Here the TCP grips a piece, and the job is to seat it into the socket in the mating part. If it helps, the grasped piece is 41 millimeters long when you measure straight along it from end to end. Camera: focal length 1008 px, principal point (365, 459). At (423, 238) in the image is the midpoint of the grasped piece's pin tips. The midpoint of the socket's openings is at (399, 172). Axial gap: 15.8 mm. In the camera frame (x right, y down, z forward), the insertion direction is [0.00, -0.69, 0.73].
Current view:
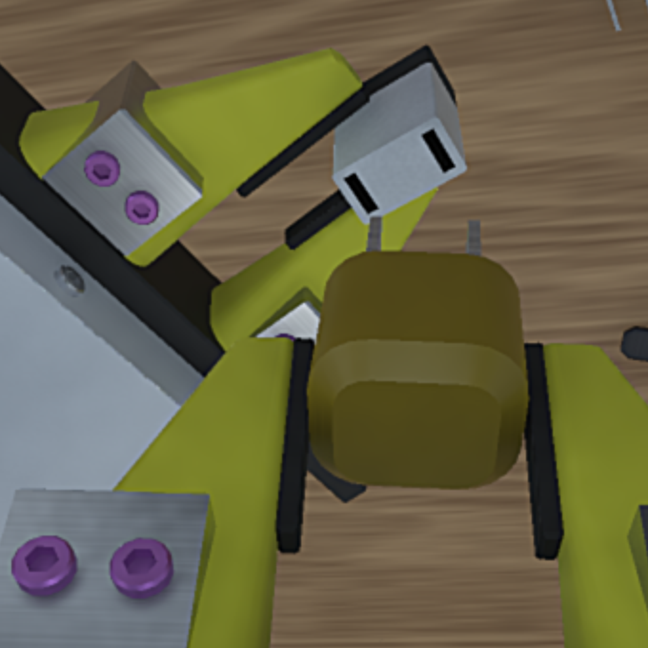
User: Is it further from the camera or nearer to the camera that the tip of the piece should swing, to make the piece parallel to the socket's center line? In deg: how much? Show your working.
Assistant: Tip at (423, 238)
30 mm back along its center line: (418, 373)
If it were straight, that would be at (436, 381)
The difference has a component of 9.4 px nearer to the camera
At about 7.08 px/mm, that's 9.4 / 7.08 = 1.3 mm
Its rear end leans asin(1.3 / 30) = 2° that way, so its tip points further from the camera
Answer: 2° nearer

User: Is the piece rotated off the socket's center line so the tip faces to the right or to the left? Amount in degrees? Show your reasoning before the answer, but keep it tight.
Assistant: Tip at (423, 238)
30 mm back along its center line: (418, 373)
If it were straight, that would be at (436, 381)
The difference has a component of 17.6 px to the left
At about 9.09 px/mm, that's 17.6 / 9.09 = 1.9 mm
Its rear end leans asin(1.9 / 30) = 4° that way, so its tip points to the right
Answer: 4° right

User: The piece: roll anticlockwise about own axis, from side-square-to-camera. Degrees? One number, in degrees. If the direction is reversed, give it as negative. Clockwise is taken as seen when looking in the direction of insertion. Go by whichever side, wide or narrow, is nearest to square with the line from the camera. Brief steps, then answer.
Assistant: Across its tip, its midline runs from (370, 236) to (477, 240)
Square to the camera, that would run from (370, 236) to (477, 240)
So it's rolled about 0°
Answer: 0

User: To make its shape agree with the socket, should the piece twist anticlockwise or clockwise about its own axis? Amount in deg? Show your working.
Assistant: Across its tip, its midline runs from (370, 236) to (477, 240)
Matched to the socket, that would run from (377, 261) to (472, 214)
So it's rolled about 32° clockwise
Answer: 32° anticlockwise

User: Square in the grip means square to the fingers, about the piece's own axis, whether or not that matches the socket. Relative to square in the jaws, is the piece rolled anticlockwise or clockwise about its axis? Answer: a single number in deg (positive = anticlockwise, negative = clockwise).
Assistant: 0

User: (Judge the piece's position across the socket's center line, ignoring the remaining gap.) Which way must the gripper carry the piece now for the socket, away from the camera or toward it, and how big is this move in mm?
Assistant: Toward the camera, 1.4 mm.

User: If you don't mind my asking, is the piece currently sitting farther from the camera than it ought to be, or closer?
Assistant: farther

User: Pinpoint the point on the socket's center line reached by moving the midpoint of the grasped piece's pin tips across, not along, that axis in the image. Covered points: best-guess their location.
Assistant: (402, 230)

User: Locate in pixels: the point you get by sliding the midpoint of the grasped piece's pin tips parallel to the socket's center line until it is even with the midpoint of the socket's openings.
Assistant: (419, 180)

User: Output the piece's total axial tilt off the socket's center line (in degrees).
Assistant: 4
